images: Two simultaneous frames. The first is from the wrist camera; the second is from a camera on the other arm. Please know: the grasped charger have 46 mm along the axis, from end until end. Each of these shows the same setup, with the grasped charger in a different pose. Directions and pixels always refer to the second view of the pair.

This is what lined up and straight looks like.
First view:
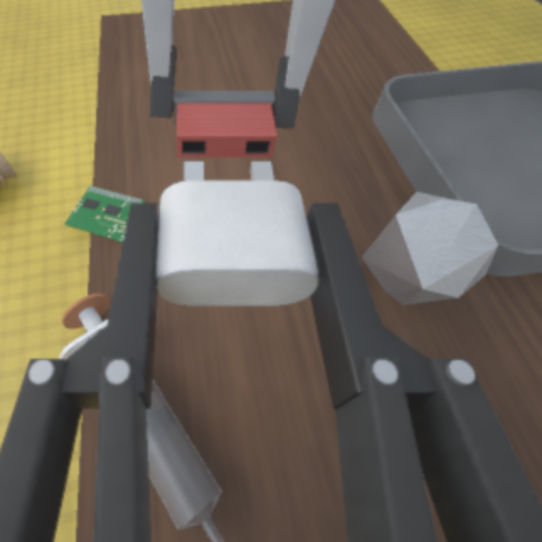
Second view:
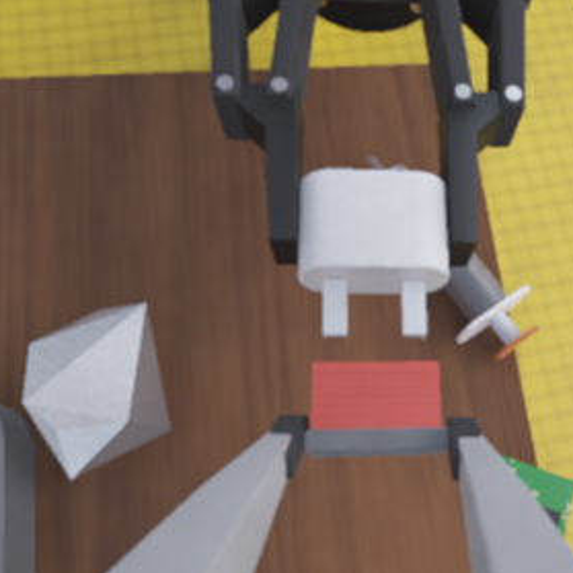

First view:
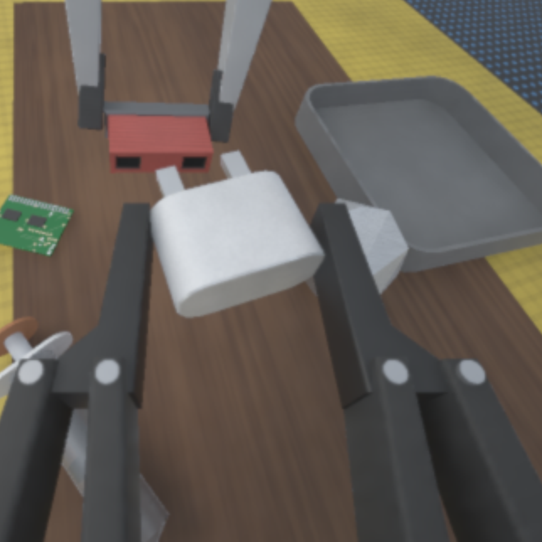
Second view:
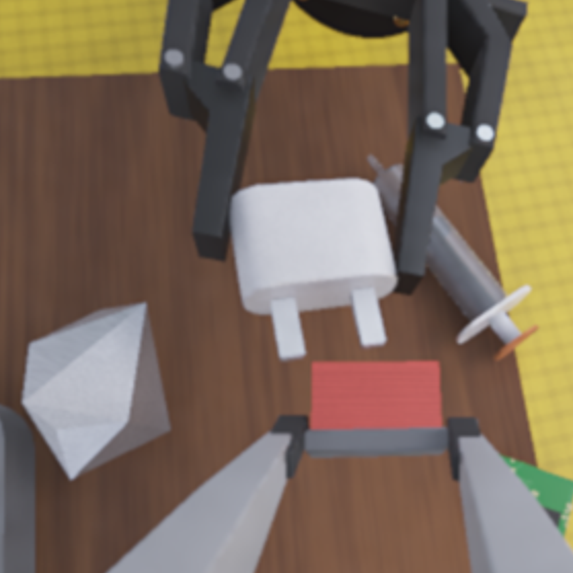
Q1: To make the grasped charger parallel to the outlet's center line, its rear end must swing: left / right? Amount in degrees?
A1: 11 deg right
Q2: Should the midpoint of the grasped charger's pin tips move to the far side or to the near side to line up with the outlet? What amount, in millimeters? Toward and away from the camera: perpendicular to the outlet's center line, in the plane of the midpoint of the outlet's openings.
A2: 3 mm to the far side
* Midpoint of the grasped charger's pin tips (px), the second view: (333, 352)
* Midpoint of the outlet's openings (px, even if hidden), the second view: (375, 366)
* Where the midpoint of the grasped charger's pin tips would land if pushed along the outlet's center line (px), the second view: (333, 364)
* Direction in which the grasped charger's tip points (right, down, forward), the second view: [0.22, 0.95, -0.24]

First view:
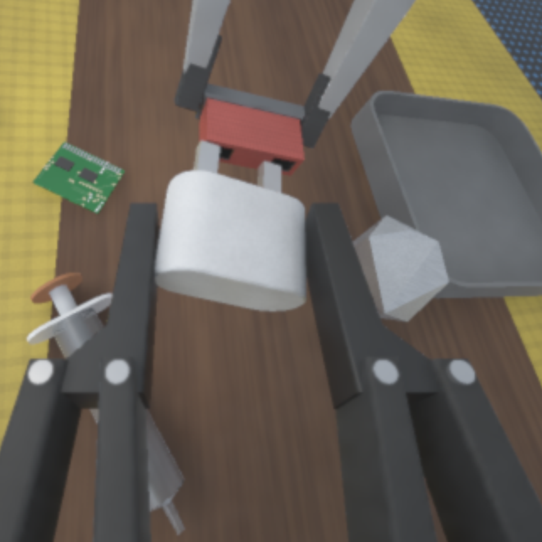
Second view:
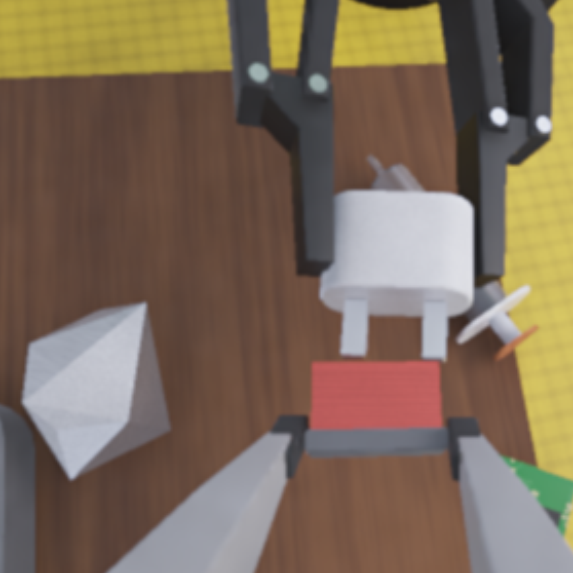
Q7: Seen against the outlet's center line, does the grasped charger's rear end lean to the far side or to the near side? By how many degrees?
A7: 3 deg to the far side
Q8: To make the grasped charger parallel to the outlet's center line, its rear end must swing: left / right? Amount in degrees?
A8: 4 deg left
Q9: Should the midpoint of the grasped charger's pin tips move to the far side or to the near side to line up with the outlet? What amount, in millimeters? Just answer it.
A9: 2 mm to the far side
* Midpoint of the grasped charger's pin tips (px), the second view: (393, 359)
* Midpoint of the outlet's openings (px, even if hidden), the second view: (375, 366)
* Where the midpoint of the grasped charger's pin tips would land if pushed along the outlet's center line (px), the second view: (393, 364)
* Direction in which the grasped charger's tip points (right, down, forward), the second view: [-0.03, 0.95, -0.30]

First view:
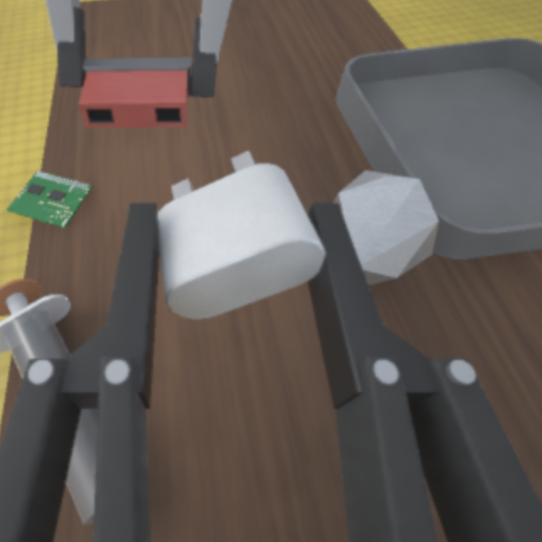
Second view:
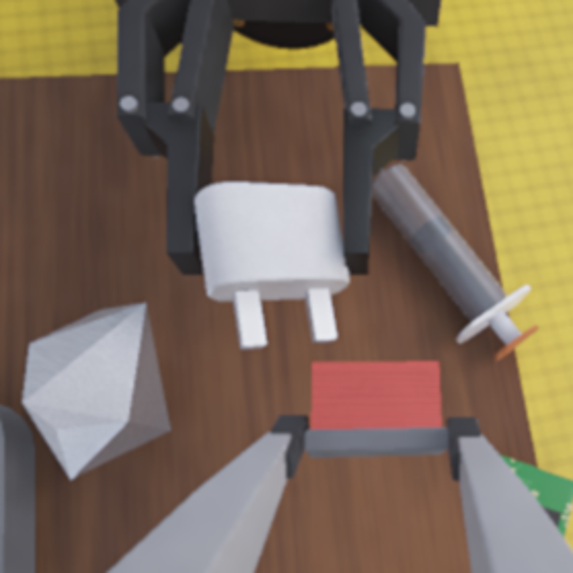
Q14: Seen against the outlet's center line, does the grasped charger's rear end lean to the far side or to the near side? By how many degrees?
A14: 6 deg to the near side
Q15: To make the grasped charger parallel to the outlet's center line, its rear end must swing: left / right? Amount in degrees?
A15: 9 deg right
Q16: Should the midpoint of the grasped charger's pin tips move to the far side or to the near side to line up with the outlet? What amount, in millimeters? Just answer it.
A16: 16 mm to the near side
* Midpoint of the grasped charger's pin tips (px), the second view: (290, 344)
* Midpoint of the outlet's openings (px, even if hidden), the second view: (375, 366)
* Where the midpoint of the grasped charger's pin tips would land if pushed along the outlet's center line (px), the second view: (289, 379)
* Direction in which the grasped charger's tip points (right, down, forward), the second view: [0.18, 0.98, -0.12]

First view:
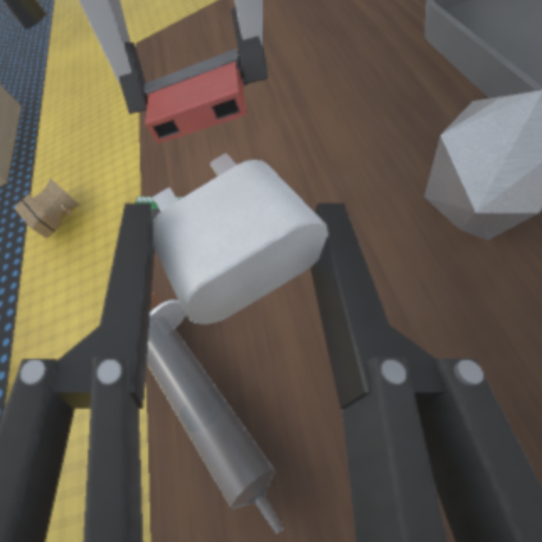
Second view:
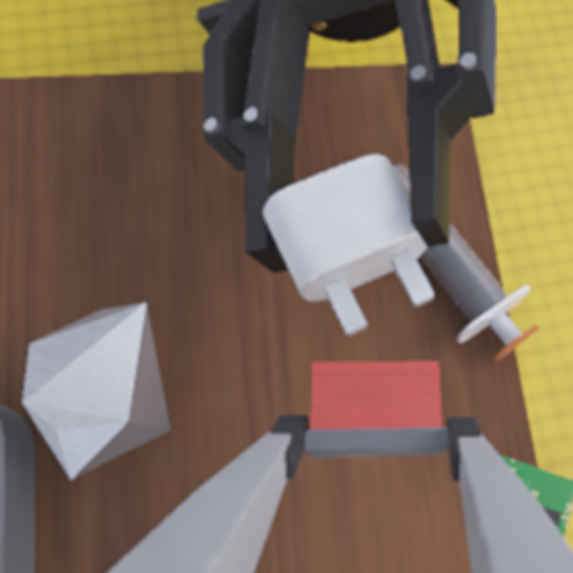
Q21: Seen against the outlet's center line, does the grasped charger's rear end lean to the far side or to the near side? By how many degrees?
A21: 1 deg to the near side
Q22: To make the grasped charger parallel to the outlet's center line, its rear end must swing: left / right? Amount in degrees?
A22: 24 deg right
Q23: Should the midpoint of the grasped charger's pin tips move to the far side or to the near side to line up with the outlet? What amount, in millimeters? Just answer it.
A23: 9 mm to the near side
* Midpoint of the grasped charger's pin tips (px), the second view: (391, 316)
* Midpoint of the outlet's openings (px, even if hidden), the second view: (375, 366)
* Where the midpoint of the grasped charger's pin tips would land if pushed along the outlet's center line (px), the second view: (392, 374)
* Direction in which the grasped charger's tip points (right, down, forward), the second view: [0.44, 0.88, -0.19]

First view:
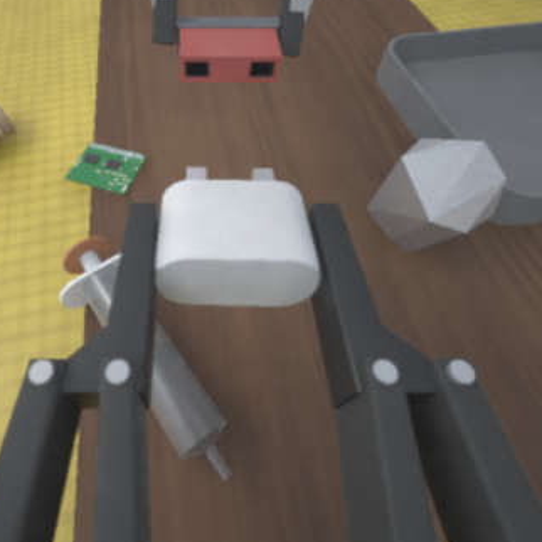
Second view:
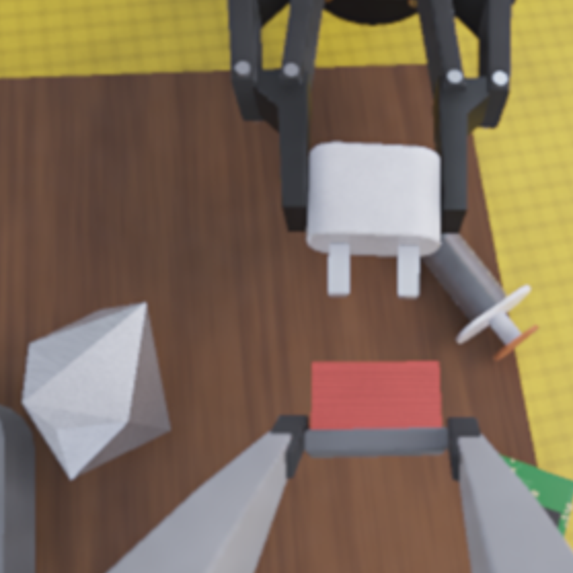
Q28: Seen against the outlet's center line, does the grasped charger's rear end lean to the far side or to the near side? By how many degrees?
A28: 7 deg to the near side
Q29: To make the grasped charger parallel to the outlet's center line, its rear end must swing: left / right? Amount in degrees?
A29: 2 deg left
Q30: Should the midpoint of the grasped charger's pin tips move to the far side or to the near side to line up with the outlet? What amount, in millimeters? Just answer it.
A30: 20 mm to the near side
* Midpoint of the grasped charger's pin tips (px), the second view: (373, 296)
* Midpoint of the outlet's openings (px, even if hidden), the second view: (375, 366)
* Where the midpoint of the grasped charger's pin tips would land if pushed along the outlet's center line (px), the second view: (374, 382)
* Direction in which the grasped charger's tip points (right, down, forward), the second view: [0.00, 0.99, -0.13]
